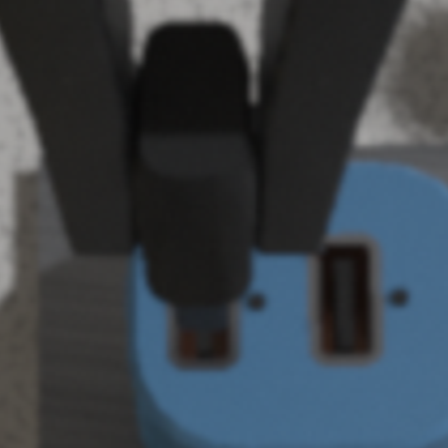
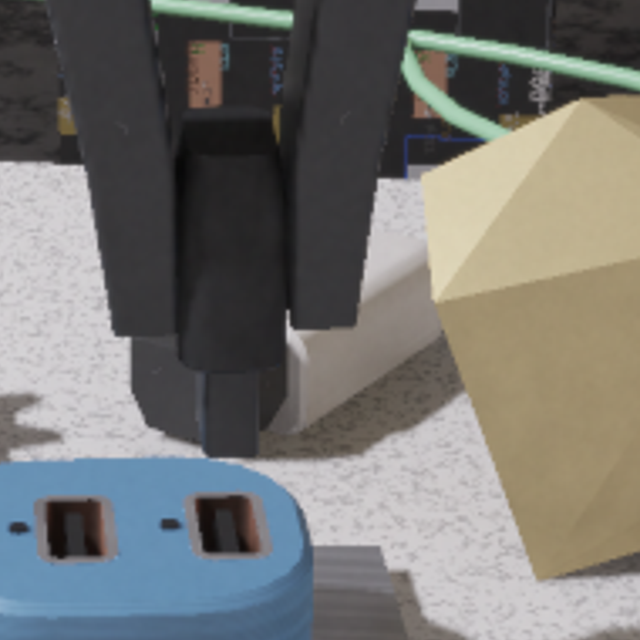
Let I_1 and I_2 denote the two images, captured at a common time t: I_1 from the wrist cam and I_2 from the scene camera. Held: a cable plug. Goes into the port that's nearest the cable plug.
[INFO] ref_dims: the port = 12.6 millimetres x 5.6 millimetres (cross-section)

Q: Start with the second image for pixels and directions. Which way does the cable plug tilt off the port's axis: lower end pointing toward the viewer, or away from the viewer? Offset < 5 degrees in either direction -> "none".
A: none

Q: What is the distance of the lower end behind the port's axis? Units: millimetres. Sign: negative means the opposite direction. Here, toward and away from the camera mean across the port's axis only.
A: 1.1

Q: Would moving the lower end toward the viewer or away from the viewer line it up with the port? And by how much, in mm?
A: 1.1 mm toward
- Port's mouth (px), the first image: (202, 304)
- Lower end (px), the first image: (201, 272)
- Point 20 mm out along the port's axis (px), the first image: (198, 208)
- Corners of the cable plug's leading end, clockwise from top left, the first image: (174, 215), (227, 214), (228, 330), (174, 331)
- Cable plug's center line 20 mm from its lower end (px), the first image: (196, 167)
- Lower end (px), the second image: (226, 432)
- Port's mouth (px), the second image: (227, 525)
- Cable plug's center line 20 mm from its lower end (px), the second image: (228, 240)
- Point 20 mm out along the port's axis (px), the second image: (229, 336)
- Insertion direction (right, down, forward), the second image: [0.03, 0.93, 0.36]
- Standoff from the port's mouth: 9.5 mm
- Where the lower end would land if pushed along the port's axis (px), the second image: (226, 519)
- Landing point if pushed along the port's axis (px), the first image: (203, 314)

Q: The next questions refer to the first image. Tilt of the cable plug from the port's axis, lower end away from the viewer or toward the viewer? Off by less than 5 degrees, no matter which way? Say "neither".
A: neither
